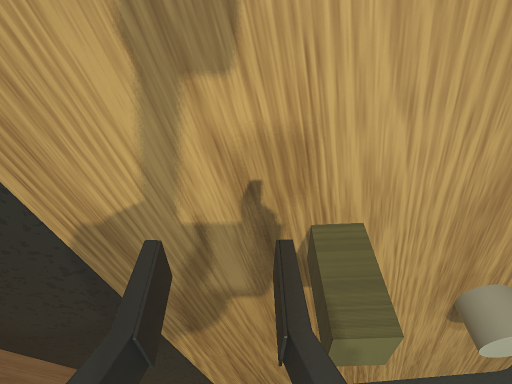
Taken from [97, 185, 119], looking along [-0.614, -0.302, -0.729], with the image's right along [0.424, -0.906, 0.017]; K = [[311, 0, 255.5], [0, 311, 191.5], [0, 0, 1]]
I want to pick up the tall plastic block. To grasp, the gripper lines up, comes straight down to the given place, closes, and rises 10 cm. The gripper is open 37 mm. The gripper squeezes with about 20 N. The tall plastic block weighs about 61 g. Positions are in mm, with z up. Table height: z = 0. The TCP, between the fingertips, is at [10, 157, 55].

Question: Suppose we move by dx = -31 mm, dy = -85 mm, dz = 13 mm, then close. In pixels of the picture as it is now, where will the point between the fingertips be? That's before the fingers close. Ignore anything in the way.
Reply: [368, 360]

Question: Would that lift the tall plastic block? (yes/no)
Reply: no
